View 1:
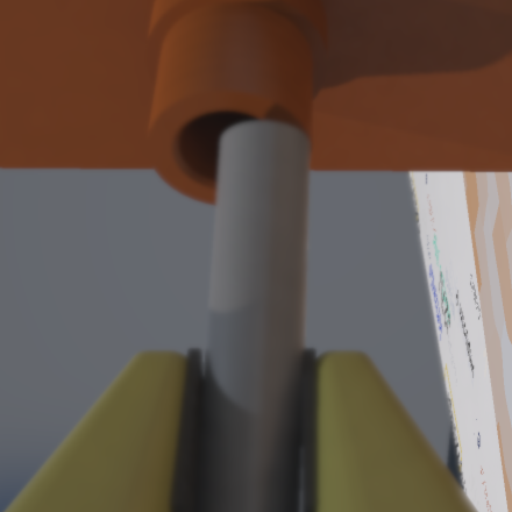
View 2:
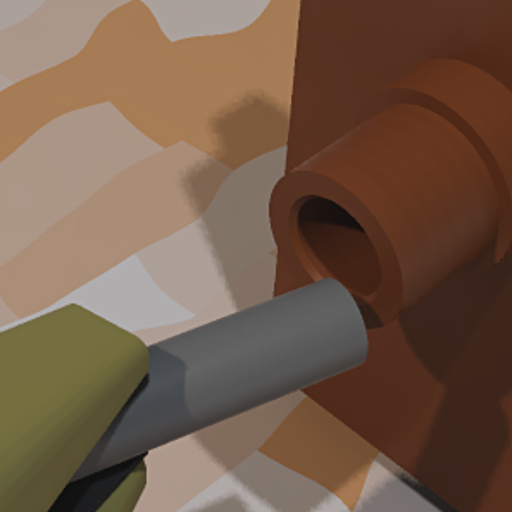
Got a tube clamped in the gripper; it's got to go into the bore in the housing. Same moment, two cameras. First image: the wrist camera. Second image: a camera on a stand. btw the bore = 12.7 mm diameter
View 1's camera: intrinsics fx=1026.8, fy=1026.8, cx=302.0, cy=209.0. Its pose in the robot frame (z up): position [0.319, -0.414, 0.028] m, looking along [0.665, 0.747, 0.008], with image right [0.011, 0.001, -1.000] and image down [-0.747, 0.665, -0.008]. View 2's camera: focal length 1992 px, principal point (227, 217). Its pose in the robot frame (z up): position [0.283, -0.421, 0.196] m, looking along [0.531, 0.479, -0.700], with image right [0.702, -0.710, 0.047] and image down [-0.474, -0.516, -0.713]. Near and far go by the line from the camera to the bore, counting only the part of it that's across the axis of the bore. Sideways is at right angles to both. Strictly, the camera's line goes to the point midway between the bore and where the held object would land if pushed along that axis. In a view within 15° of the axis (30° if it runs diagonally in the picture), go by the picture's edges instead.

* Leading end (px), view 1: (265, 144)
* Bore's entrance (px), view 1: (229, 152)
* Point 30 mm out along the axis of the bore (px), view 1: (212, 358)
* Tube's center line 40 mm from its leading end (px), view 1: (248, 494)
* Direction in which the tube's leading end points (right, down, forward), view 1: [0.03, -0.90, 0.44]
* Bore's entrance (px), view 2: (334, 250)
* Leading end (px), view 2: (342, 321)
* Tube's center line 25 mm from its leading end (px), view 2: (143, 400)
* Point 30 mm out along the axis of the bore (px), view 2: (139, 390)
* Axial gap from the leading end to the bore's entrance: 3.9 mm
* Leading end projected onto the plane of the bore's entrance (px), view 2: (365, 304)
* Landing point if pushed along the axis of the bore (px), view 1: (266, 121)

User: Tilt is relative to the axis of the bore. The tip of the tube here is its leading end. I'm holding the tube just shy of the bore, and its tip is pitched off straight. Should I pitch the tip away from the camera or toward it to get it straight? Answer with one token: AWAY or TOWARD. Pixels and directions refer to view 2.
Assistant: AWAY

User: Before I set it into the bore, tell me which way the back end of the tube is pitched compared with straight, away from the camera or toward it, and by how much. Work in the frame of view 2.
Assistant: Away from the camera by 7°

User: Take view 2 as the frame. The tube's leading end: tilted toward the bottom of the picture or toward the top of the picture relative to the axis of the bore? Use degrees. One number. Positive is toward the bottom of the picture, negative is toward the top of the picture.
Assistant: 14

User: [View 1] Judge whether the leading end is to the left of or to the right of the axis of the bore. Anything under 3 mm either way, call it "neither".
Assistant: Right
